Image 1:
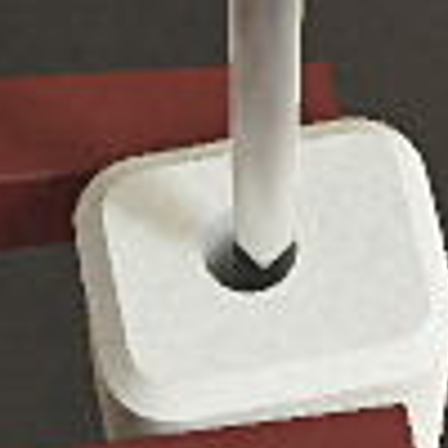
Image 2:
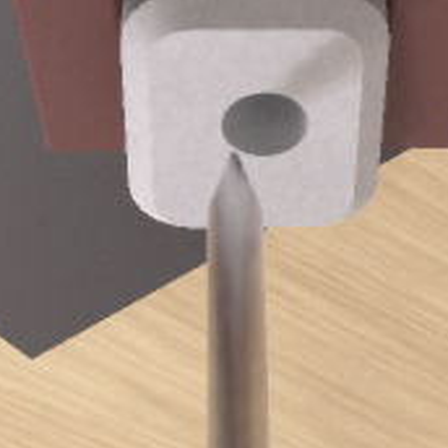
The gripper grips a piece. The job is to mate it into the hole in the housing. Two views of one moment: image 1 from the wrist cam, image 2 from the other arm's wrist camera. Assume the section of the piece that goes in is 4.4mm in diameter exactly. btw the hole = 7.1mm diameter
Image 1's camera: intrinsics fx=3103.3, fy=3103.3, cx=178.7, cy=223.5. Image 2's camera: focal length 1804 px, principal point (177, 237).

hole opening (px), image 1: (249, 248)
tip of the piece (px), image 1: (264, 263)
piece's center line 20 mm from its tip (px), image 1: (264, 149)
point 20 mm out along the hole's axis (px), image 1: (248, 134)
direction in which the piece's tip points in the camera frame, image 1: [0.02, 0.39, 0.92]
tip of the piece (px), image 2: (233, 154)
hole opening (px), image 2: (264, 125)
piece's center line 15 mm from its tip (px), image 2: (235, 295)
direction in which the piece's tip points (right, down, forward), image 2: [0.01, -0.73, 0.68]
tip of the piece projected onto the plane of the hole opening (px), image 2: (233, 130)
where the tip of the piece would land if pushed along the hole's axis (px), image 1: (264, 278)
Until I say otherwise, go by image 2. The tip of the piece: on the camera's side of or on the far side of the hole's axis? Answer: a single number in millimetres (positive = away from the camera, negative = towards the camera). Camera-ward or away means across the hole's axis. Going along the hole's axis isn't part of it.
+0.5
